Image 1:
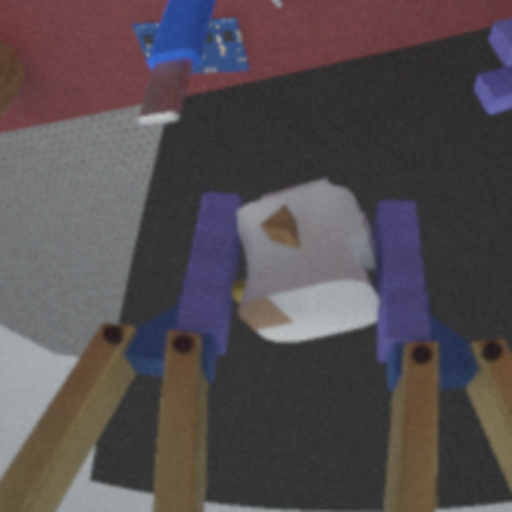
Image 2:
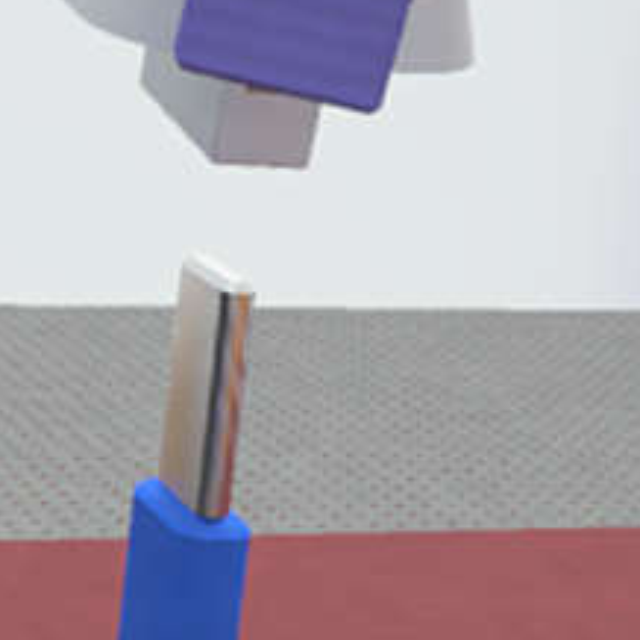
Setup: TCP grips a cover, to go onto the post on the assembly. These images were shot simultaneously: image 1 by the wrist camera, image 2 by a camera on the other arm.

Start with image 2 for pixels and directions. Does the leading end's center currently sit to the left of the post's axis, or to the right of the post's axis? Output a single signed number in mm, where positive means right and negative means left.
-1
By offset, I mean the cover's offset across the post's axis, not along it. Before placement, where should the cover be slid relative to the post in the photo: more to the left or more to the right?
It should be slid more to the right.
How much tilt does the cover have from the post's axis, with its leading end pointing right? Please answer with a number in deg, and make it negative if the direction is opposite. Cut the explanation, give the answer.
-5
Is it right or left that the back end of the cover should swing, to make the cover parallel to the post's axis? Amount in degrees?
Left, 5°
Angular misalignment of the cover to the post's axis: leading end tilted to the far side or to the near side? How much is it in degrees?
Far side, 9°
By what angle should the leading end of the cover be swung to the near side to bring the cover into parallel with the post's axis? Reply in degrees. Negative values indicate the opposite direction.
9
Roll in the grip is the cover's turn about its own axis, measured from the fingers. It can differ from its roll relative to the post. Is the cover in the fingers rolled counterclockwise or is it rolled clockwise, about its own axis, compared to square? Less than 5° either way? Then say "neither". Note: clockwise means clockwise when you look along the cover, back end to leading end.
Counterclockwise
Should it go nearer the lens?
No
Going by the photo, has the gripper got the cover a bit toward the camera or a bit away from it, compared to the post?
A bit toward the camera, 42 mm.
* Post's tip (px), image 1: [157, 121]
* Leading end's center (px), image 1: [298, 194]
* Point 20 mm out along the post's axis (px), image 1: [142, 178]
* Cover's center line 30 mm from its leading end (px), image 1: [311, 296]
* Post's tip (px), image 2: [218, 267]
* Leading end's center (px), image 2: [220, 126]
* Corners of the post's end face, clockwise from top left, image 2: [189, 254], [206, 254], [249, 282], [231, 281]
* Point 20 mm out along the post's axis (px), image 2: [242, 57]
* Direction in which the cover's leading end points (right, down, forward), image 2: [-0.14, 0.89, 0.44]
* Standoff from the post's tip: 19 mm
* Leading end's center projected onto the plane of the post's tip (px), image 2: [192, 370]
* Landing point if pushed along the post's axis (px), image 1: [301, 137]
